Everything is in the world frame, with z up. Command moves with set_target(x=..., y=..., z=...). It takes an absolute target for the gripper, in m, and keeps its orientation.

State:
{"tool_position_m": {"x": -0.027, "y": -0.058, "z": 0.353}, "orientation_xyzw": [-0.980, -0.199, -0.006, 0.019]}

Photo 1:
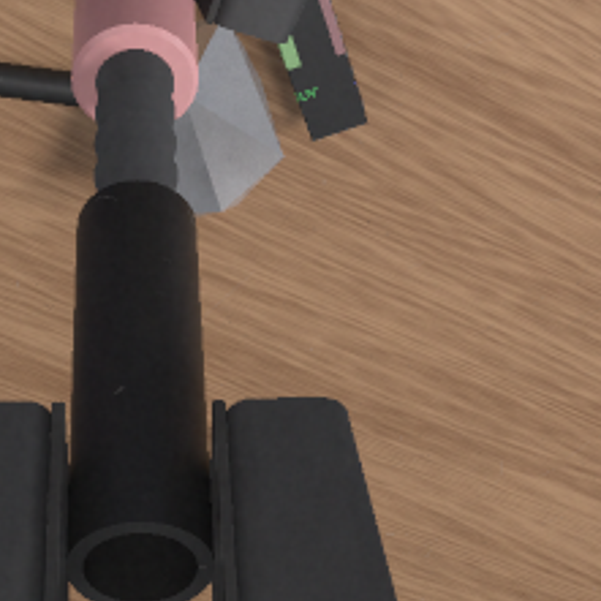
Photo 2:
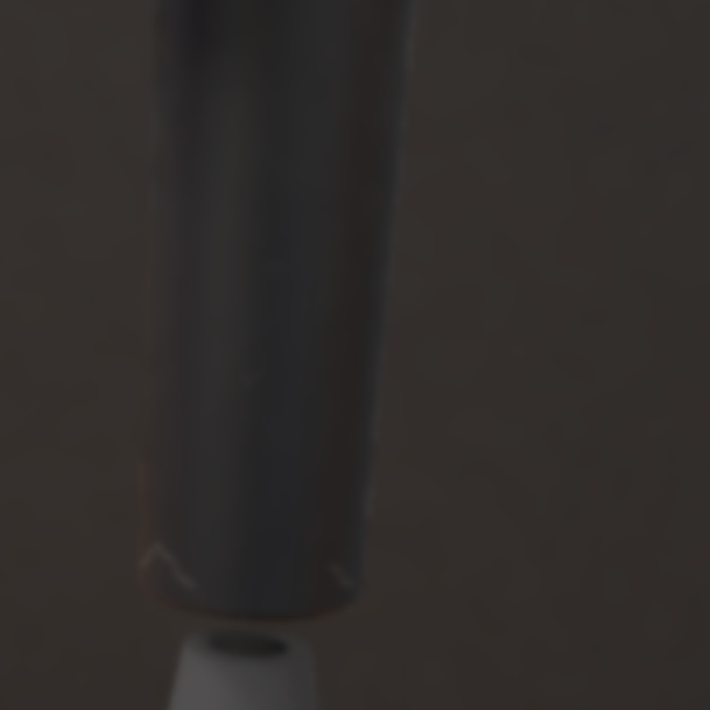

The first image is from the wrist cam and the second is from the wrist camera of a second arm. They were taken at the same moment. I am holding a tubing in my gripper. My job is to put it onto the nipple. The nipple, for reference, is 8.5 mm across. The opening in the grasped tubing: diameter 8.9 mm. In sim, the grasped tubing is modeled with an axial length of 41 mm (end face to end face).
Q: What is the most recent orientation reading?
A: [-0.980, -0.199, -0.006, 0.019]

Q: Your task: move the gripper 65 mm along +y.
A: set_target(x=-0.027, y=0.007, z=0.353)
